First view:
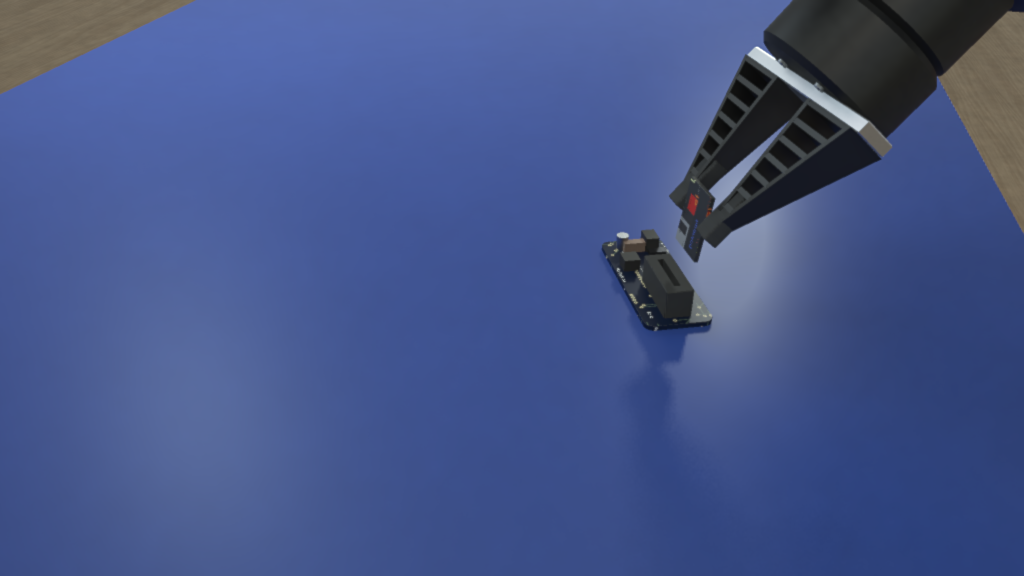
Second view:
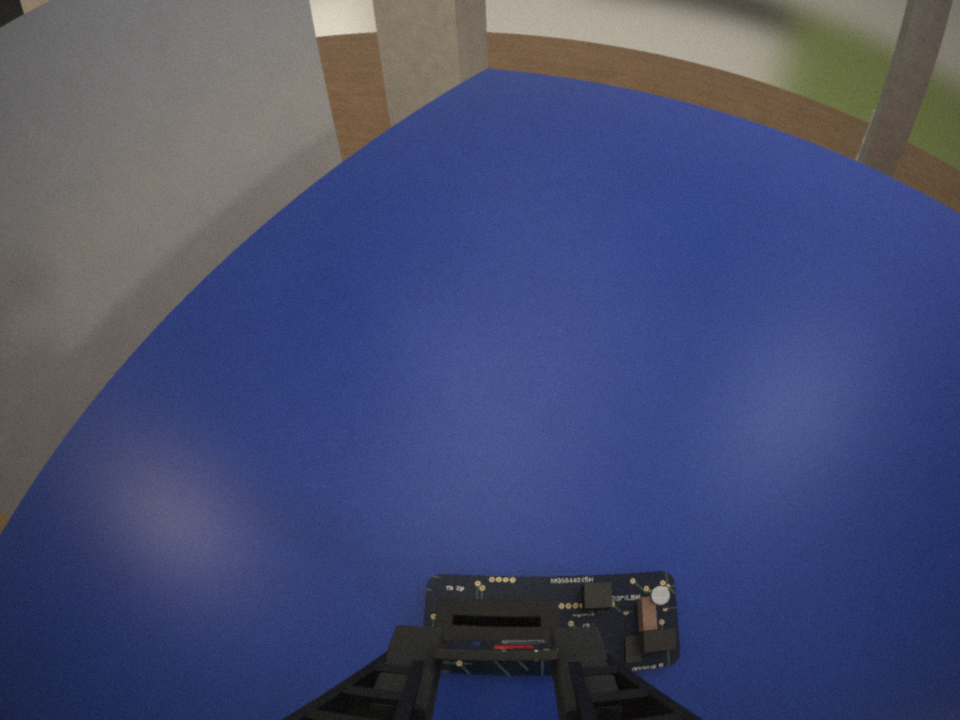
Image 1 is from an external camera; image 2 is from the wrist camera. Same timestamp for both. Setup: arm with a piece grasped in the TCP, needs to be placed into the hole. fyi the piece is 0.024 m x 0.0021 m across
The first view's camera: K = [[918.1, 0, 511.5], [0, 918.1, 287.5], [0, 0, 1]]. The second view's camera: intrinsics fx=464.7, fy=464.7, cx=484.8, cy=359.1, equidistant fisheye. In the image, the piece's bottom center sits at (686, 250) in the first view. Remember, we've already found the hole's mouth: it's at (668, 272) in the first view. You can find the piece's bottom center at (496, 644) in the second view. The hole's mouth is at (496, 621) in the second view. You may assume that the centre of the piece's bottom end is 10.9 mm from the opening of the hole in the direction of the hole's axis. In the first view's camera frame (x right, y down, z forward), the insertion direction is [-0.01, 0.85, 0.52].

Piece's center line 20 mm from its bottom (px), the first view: (696, 211)
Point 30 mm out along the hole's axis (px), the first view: (675, 214)
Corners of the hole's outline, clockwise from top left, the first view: (657, 259), (663, 259), (680, 285), (674, 286)
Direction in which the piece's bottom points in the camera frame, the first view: [-0.15, 0.87, 0.48]
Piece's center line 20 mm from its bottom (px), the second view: (496, 650)
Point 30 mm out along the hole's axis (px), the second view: (494, 606)
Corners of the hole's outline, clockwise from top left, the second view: (452, 614), (540, 616), (540, 627), (452, 624)
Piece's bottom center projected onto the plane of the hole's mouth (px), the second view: (497, 646)
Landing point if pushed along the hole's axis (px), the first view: (683, 270)
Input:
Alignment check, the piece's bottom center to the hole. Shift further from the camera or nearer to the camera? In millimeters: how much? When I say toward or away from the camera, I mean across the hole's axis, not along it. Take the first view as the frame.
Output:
3.3 mm nearer
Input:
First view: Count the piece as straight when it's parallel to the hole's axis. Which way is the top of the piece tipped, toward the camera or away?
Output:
away
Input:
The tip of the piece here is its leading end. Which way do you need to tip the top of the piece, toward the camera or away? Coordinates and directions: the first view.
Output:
toward
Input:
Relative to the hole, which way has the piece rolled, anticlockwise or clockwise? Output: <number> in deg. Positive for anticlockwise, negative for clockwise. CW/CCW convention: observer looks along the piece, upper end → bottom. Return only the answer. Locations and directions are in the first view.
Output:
1
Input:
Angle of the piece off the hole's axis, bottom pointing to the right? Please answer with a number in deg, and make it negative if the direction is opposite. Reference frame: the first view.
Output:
-7
